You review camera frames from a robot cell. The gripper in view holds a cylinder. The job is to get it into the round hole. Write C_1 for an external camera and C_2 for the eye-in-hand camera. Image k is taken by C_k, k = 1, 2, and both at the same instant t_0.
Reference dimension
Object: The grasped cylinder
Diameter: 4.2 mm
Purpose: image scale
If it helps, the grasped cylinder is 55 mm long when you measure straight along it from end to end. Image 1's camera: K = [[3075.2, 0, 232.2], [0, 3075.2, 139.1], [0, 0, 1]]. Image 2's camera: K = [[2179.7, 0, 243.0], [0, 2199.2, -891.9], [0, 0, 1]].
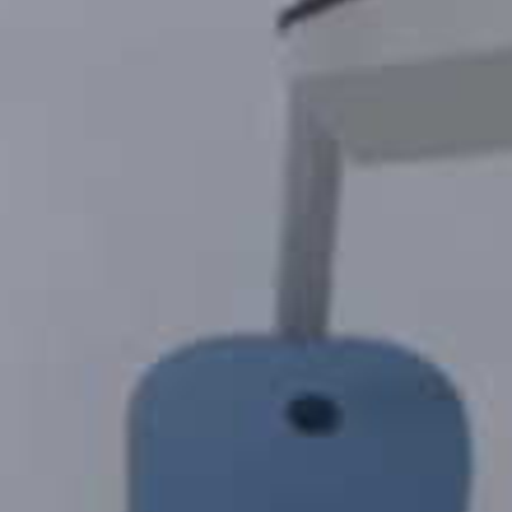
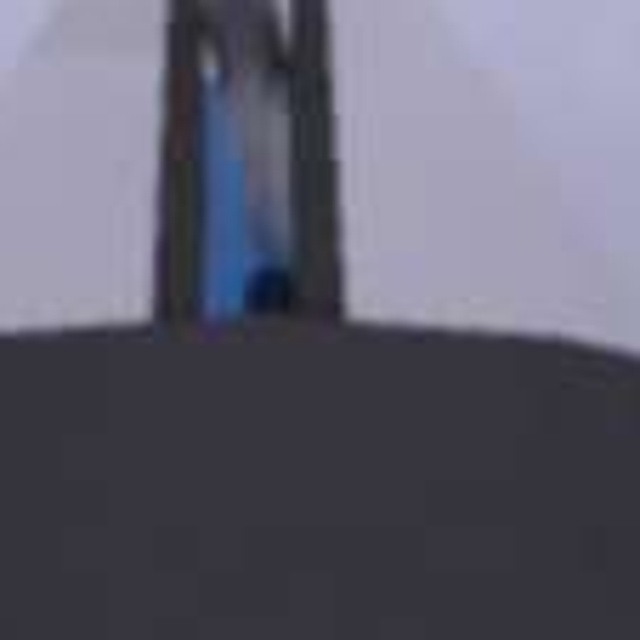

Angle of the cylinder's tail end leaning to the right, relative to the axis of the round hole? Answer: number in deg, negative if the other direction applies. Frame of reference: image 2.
-2.9
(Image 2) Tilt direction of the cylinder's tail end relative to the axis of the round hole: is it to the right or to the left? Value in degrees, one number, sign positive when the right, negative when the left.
-2.9
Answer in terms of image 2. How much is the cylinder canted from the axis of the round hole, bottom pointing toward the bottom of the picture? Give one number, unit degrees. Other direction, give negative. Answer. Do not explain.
0.4
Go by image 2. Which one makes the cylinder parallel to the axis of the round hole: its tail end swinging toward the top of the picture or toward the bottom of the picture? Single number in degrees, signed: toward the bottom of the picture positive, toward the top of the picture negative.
0.4
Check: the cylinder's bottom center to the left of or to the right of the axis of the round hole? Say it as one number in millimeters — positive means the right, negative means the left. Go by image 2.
0
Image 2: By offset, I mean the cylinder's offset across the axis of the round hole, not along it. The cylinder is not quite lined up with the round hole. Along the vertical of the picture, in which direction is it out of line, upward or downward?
Upward
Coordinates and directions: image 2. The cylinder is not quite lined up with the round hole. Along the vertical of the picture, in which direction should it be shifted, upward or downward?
Downward
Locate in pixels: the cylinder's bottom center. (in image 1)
(301, 325)
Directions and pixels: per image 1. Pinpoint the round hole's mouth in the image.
(313, 414)
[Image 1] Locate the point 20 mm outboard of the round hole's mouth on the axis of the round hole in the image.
(328, 245)
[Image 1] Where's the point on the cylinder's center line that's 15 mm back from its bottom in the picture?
(310, 200)
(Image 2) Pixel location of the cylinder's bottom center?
(278, 231)
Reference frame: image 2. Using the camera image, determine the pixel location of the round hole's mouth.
(273, 298)
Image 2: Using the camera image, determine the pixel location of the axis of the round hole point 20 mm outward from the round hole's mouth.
(273, 214)
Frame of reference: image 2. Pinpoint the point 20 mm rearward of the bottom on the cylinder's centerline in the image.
(262, 132)
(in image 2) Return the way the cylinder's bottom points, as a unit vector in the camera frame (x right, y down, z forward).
[0.06, 0.67, 0.74]
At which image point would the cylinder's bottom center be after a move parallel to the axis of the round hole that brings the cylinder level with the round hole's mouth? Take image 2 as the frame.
(278, 274)
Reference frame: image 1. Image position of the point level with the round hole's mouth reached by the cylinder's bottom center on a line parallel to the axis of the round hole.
(294, 410)
